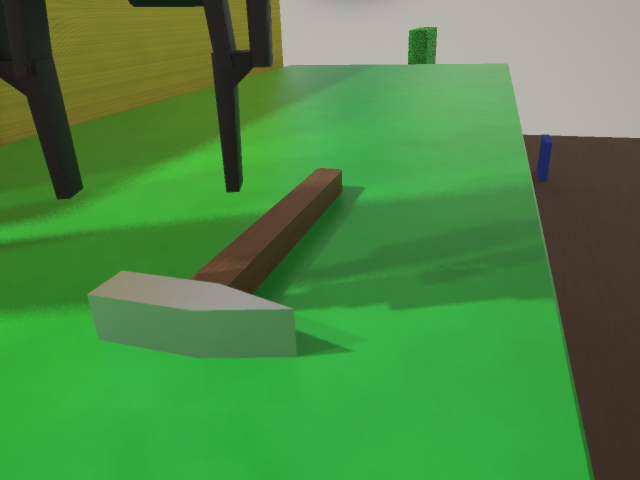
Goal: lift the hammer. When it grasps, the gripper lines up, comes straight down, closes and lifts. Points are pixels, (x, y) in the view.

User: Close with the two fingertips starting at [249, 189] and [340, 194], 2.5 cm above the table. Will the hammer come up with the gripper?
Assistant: No.
